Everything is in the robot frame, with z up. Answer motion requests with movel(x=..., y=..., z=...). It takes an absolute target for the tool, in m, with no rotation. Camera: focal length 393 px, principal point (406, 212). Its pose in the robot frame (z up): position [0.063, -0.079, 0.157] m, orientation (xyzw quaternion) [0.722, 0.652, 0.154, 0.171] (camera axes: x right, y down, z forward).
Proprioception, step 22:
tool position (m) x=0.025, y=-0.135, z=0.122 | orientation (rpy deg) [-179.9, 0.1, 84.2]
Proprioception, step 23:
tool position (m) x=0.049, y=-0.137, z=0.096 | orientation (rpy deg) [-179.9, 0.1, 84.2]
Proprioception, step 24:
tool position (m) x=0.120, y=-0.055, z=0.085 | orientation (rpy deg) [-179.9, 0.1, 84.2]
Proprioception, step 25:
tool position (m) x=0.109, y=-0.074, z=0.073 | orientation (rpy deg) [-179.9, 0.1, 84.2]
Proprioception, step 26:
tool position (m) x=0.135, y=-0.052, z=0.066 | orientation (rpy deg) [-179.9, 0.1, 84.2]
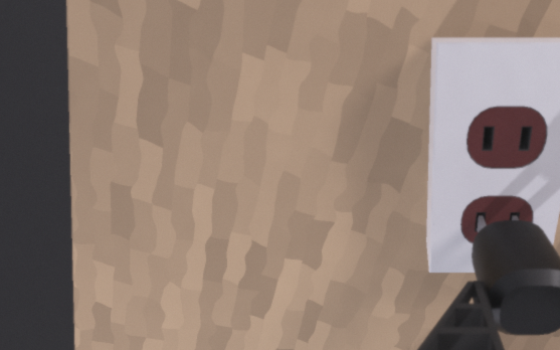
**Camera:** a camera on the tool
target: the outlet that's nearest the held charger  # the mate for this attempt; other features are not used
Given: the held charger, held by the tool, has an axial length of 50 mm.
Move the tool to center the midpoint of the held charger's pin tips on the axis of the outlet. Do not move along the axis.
movel(x=0.135, y=-0.052, z=0.066)
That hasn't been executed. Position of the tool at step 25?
x=0.109, y=-0.074, z=0.073
